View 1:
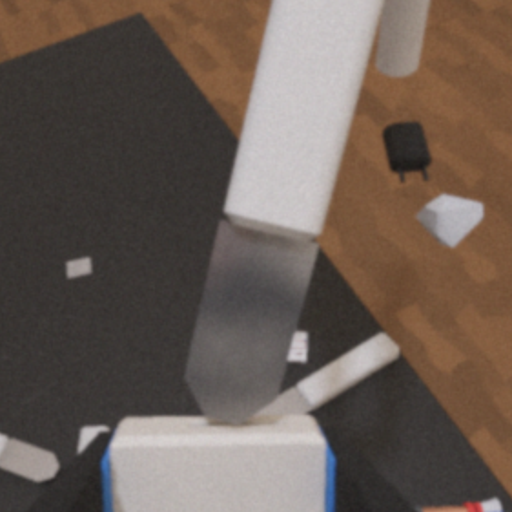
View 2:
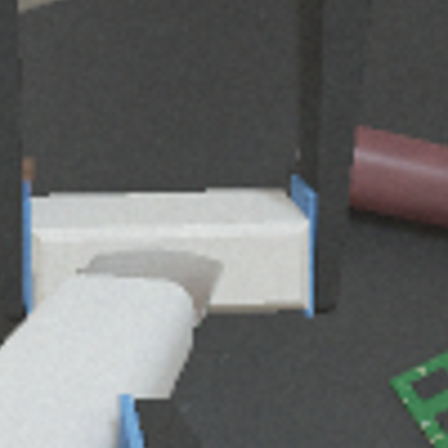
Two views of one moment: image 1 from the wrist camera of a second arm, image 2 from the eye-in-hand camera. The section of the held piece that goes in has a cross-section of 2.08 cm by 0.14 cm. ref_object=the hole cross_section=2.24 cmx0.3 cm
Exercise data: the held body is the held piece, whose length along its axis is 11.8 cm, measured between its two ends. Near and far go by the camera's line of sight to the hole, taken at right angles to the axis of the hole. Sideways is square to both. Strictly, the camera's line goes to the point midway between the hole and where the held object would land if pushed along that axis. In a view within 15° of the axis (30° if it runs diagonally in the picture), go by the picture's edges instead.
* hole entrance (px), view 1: (237, 423)
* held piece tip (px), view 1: (222, 420)
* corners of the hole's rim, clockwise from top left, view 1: (188, 421), (285, 420), (286, 424), (188, 426)
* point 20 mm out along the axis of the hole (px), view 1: (236, 338)
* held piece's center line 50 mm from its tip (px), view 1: (279, 194)
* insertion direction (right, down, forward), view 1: [0.02, 0.98, 0.22]
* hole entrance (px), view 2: (144, 278)
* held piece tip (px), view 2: (167, 252)
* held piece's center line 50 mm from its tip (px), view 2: (114, 330)
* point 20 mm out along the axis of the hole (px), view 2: (156, 312)
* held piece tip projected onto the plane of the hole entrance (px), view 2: (165, 248)
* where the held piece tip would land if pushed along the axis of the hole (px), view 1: (222, 431)
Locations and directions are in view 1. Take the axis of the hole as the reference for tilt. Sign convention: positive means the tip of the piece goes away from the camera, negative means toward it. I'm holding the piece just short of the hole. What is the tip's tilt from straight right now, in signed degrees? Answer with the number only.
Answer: 2
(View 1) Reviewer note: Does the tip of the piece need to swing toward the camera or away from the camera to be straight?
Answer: The tip needs to swing 2° toward the camera.
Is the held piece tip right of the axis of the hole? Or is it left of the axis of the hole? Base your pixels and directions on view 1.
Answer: left
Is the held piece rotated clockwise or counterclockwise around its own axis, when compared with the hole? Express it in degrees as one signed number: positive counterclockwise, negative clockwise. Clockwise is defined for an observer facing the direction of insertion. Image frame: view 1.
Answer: -2
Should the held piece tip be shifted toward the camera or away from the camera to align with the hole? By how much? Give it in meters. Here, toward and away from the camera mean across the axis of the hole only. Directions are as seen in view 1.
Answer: away, 0.005 m
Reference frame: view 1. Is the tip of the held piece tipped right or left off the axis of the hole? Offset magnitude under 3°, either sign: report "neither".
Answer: left
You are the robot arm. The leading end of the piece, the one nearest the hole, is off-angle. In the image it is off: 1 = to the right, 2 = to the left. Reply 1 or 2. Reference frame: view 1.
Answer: 2
